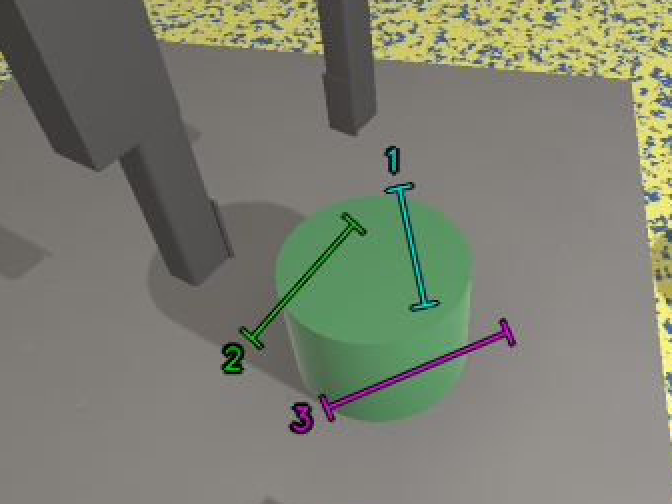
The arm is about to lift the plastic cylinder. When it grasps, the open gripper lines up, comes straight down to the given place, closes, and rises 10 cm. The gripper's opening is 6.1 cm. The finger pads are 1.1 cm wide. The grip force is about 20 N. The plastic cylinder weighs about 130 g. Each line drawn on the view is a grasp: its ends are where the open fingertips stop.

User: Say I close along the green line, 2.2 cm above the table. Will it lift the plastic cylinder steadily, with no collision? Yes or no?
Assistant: No
